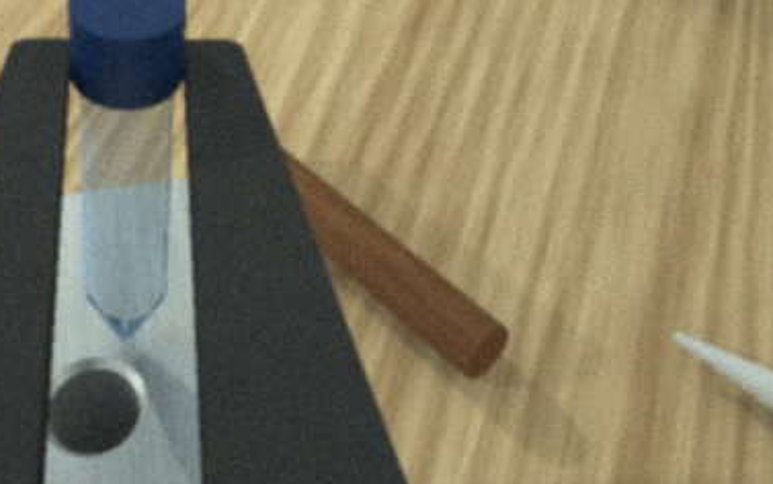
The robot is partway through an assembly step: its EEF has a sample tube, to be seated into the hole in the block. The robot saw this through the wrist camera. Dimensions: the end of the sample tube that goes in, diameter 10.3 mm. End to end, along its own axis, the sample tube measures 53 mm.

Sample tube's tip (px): [125, 331]
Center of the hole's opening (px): [93, 405]
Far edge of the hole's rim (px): [85, 365]
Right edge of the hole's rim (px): [138, 394]
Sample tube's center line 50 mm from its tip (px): [127, 25]
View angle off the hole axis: 34°
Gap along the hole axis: 1.9 mm
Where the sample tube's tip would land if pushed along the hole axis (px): [127, 340]
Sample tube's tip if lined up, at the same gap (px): [91, 396]
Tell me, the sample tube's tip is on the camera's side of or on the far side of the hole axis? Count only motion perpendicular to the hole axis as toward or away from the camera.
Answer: Far side
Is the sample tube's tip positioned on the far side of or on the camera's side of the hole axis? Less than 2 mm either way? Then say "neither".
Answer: Far side
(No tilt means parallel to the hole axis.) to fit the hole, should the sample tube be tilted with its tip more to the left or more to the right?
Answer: right
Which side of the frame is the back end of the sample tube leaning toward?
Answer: Right
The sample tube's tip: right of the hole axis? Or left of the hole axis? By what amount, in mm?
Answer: Right, 5.7 mm
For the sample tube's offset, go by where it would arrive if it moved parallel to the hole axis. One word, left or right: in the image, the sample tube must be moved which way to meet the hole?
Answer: left
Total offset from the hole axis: 9.7 mm
